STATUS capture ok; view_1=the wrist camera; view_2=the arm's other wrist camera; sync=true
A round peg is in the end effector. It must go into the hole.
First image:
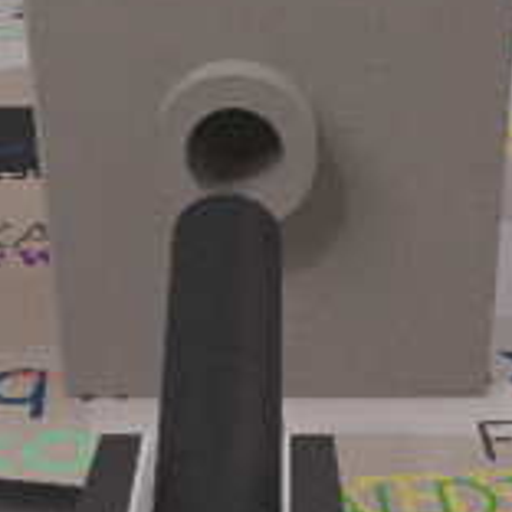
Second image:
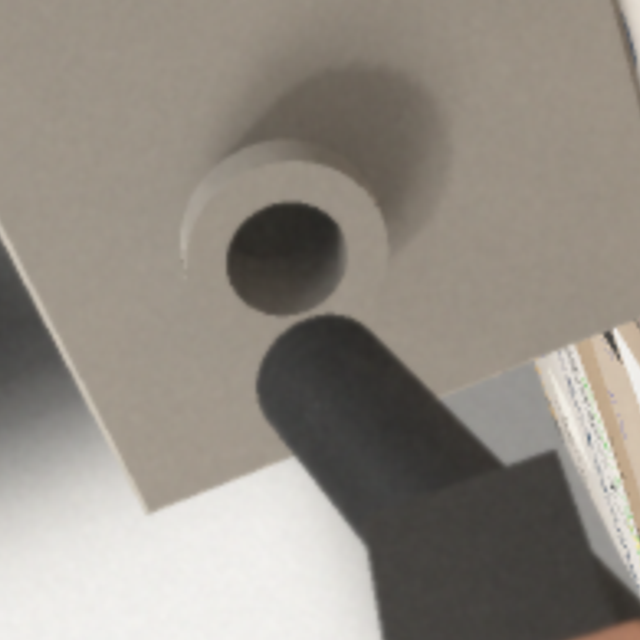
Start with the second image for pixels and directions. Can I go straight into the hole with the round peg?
No. Tilt the round peg's rear end 12.3° left, pivoting on its leading end. Then slide it straight in.
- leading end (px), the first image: (226, 238)
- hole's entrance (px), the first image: (234, 155)
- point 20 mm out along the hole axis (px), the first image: (230, 198)
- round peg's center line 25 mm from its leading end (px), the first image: (223, 339)
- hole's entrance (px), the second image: (286, 260)
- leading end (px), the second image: (320, 378)
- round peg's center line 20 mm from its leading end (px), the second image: (375, 440)
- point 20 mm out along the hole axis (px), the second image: (304, 321)
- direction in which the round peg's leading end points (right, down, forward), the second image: [-0.26, -0.51, 0.82]
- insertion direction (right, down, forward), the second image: [-0.07, -0.60, 0.79]
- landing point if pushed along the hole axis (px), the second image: (286, 260)
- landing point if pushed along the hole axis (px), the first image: (234, 155)
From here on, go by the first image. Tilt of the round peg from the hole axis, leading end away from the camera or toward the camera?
toward
